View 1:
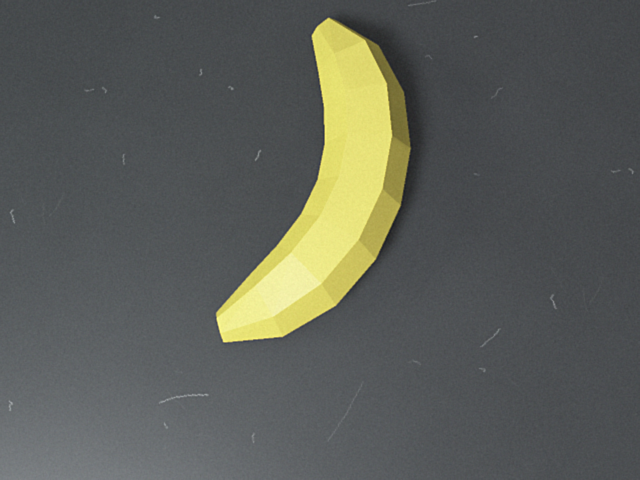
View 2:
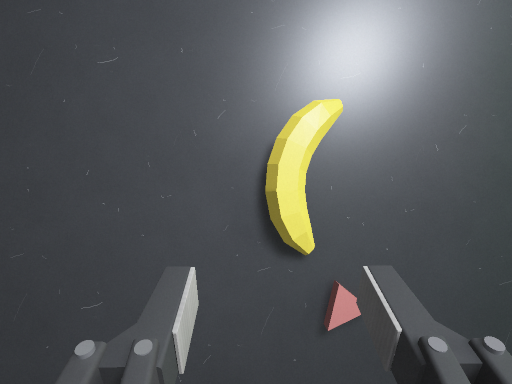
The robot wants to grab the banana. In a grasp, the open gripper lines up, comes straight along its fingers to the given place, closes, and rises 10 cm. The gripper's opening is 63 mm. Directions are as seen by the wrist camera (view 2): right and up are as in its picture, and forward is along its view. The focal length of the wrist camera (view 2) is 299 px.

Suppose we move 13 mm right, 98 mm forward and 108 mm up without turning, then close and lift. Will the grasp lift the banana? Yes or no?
No

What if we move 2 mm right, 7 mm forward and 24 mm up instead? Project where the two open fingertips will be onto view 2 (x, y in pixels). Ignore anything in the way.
[205, 222] and [358, 222]

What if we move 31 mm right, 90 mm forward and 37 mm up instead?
[267, 191] and [358, 190]
